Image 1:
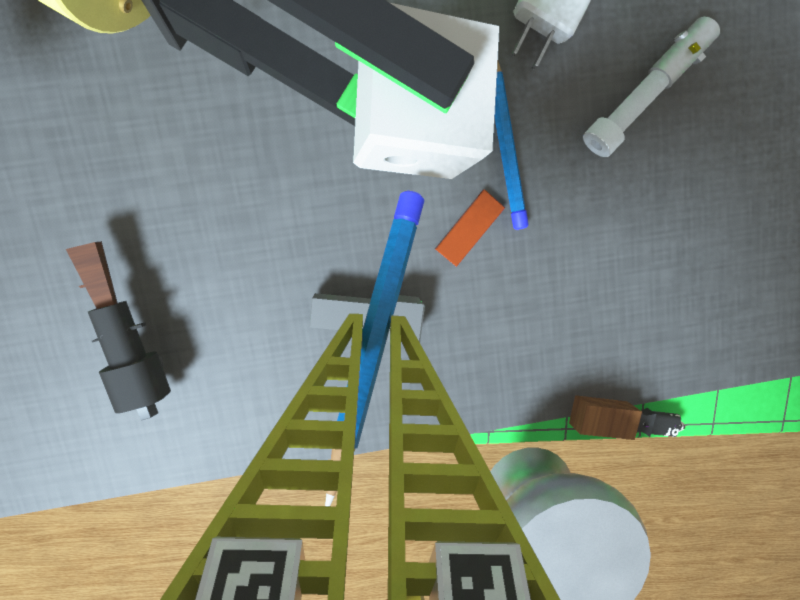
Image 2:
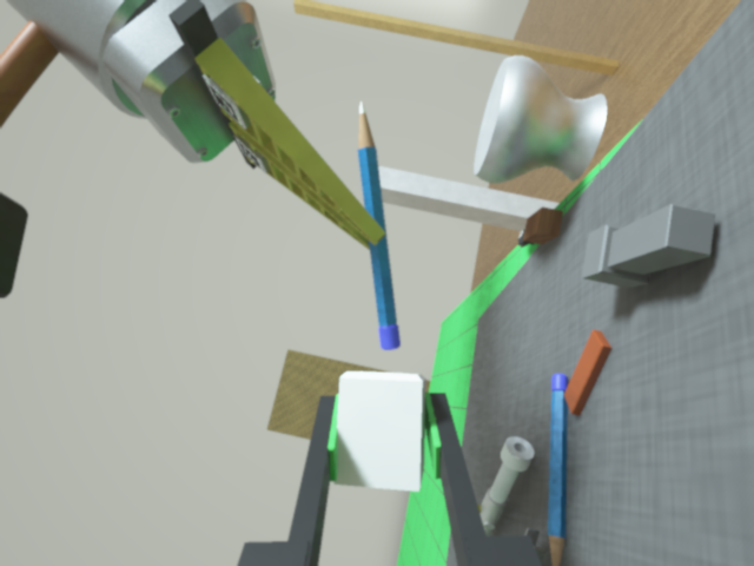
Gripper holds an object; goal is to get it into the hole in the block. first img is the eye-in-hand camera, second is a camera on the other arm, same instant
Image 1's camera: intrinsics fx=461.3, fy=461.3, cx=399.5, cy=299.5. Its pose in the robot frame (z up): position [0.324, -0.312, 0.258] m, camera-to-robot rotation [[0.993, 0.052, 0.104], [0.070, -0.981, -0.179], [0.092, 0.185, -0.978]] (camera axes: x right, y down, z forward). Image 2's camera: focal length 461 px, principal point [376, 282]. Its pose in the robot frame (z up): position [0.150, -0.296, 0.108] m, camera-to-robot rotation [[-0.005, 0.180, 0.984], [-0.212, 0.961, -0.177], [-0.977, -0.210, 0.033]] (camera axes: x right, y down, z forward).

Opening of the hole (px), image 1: [400, 161]
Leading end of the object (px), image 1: [413, 195]
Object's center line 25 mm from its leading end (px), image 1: [393, 266]
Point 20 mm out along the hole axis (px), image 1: [397, 223]
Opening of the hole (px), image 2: [384, 373]
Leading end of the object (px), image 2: [391, 348]
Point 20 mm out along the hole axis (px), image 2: [386, 323]
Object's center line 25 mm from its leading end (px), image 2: [383, 288]
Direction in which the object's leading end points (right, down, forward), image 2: [0.12, 0.99, 0.04]
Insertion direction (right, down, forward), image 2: [-0.04, 0.98, -0.18]
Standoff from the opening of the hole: 10.1 mm
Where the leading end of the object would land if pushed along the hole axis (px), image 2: [390, 373]
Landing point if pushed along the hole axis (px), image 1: [414, 164]
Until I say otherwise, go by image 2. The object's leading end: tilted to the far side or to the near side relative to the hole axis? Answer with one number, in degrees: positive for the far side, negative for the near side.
+13.3
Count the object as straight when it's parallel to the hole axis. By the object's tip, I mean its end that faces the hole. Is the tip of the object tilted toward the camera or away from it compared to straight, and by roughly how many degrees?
Away from the camera, 13.3°
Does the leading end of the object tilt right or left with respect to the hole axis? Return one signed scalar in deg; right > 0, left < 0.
+8.9
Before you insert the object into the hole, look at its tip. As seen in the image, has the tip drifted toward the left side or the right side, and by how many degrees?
The right side, 8.9 degrees
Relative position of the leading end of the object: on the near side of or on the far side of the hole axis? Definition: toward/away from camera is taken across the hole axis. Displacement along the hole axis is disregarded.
Far side
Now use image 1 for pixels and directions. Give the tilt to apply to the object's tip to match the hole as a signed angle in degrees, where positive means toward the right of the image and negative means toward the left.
-11.8°
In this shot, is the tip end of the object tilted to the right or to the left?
It's tilted to the right.
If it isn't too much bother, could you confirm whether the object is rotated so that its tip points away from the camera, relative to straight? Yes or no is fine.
Yes
